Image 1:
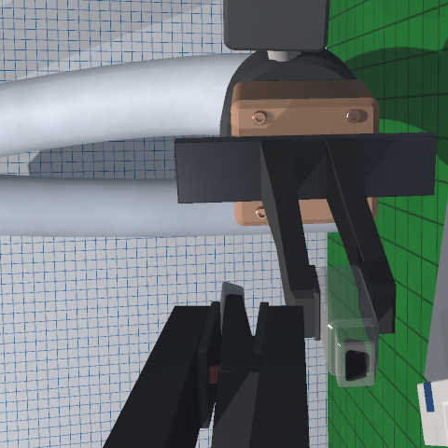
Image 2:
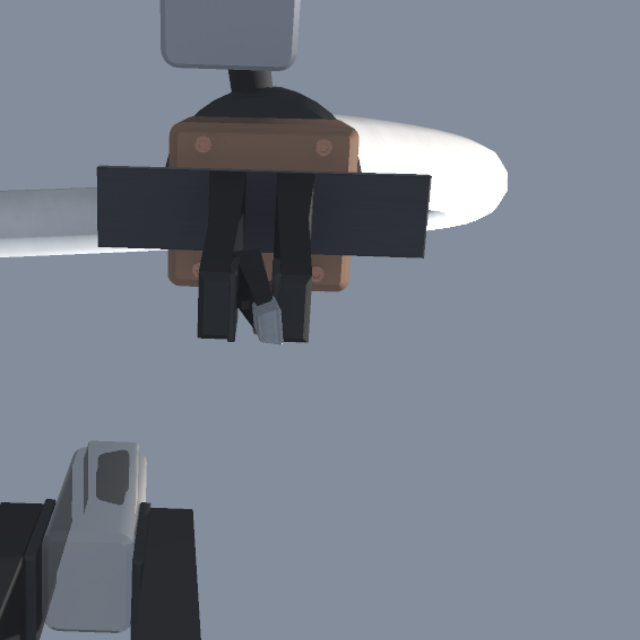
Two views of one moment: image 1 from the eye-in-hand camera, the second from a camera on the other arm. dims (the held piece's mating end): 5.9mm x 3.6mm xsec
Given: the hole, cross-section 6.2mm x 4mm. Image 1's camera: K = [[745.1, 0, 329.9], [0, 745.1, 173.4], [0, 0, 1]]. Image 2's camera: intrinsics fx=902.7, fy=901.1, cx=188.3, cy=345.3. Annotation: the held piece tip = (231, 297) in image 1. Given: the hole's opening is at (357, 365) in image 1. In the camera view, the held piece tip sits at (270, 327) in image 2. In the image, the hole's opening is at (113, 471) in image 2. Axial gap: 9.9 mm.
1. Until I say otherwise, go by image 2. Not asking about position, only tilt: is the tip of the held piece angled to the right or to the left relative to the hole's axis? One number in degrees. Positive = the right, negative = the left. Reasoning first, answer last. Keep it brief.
Tip at (270, 327)
30 mm back along its center line: (250, 283)
If it were straight, that would be at (257, 289)
The difference has a component of 7.0 px to the left
At about 5.43 px/mm, that's 7.0 / 5.43 = 1.3 mm
Its back end leans asin(1.3 / 30) = 2° that way, so its tip points to the right
So: 2
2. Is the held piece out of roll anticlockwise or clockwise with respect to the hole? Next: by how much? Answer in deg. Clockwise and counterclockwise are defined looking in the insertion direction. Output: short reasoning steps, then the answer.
Across its tip, its midline runs from (258, 329) to (282, 326)
Matched to the hole, that would run from (258, 327) to (282, 328)
So it's rolled about 8° clockwise
So: 8° clockwise
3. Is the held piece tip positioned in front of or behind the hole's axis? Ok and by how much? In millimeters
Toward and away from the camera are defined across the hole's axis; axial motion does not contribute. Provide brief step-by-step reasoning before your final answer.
Image 2: tip at (270, 327), hole at (113, 471)
Image 1: tip at (231, 297), hole at (357, 365)
Let g be the gap along the axis, d the offset away from image 2's camera, and s the offset to the right in image 2
s ≈ 23.2 mm
In image 2 it looks 26.2 mm out along the axis: 0.4 g - 0.9 d + 0.2 s = 26.2
In image 1 it looks -15.7 mm out along the axis: 0.53 g + 0.82 d - 0.21 s = -15.7
Solving: g = 9.9 mm, d = -19.6 mm
So: 19.6 mm in front
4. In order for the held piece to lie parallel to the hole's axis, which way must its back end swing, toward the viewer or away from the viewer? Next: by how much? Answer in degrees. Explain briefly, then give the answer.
Tip at (270, 327)
30 mm back along its center line: (250, 283)
If it were straight, that would be at (257, 289)
The difference has a component of 6.1 px toward the viewer
At about 5.33 px/mm, that's 6.1 / 5.33 = 1.1 mm
Its back end leans asin(1.1 / 30) = 2° that way, so its tip points away from the viewer
So: 2° away
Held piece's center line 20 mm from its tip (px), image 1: (233, 355)
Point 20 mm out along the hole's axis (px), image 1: (373, 430)
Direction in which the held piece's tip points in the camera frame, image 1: [-0.14, -0.25, 0.96]
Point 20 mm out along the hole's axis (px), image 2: (124, 424)
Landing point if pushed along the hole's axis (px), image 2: (275, 344)
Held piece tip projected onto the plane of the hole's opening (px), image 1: (233, 273)
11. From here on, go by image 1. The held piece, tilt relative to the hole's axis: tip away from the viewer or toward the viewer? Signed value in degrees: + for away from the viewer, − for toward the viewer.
2
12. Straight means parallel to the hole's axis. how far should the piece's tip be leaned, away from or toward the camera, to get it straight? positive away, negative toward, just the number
-2°
